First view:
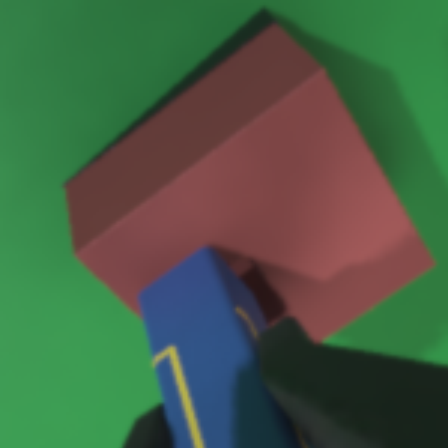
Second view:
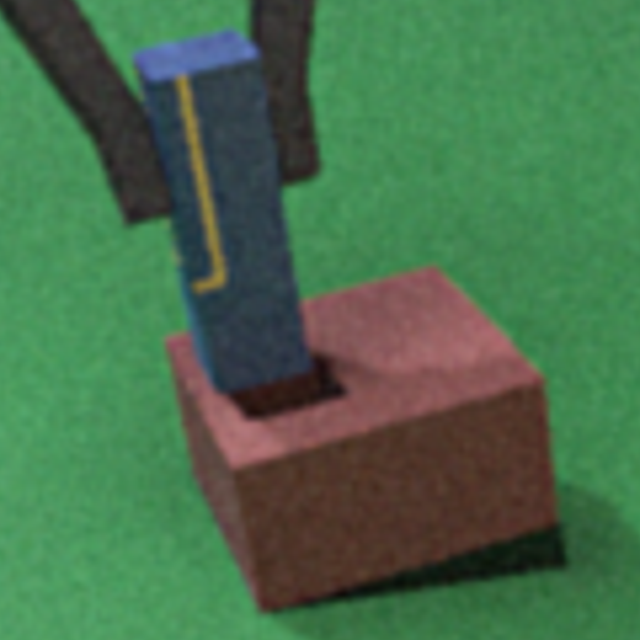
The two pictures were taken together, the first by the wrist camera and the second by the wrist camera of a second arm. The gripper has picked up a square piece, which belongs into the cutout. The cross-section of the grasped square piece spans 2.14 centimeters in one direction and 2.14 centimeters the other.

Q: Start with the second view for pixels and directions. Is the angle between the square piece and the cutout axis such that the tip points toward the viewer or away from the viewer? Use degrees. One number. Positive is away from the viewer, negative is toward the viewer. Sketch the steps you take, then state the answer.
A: If it were straight, the square piece would be seen about 63° from end-on
It's seen about 63° from end-on
Its rear end leans 63 - 63 = 0°
Answer: 0
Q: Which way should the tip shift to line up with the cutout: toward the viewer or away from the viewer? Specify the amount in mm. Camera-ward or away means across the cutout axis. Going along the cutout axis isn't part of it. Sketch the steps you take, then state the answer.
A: The second view: tip at (252, 361), cutout at (285, 385)
The first view: tip at (197, 298), cutout at (233, 310)
Let g be the gap along the axis, d the offset away from the second view's camera, and s the offset to the right in the second view
s ≈ -5.9 mm
In the second view it looks 6.3 mm out along the axis: 0.88 g + 0.48 d = 6.3
In the first view it looks -5.9 mm out along the axis: 0.62 g - 0.78 d - 0.07 s = -5.9
Solving: g = 1.9 mm, d = 9.6 mm
Answer: toward, 9.6 mm
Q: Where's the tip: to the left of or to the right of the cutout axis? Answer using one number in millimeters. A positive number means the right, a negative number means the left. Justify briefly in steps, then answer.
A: Tip at (252, 361), cutout at (285, 385)
Gap along the axis ≈ 2.0 mm
Pushed straight in, it lands at (253, 369)
Its miss has a component of 27.9 px to the left
Scale that way ≈ 4.74 px/mm
Offset = 27.9 / 4.74 = 5.9 mm
Answer: -5.9
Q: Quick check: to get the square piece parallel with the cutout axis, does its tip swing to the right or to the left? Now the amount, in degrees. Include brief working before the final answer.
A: Tip at (252, 361)
50 mm back along its center line: (210, 139)
If it were straight, that would be at (210, 139)
The difference has a component of 0.0 px to the left
At about 5.07 px/mm, that's 0.0 / 5.07 = 0.0 mm
Its rear end leans asin(0.0 / 50) = 0° that way
Answer: 0°
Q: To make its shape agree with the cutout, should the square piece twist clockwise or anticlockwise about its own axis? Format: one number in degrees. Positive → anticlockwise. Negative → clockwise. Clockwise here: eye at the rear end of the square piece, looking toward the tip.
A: 0
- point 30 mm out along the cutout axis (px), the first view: (266, 390)
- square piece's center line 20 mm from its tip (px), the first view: (215, 350)
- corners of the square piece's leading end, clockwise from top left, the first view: (133, 296), (208, 242), (257, 300), (187, 349)
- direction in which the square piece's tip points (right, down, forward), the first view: [-0.24, -0.59, 0.77]
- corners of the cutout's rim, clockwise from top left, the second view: (222, 376), (319, 350), (351, 394), (248, 422)
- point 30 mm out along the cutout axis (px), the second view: (261, 254)
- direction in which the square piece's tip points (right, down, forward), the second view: [0.14, 0.85, 0.50]
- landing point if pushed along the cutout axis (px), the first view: (195, 293)
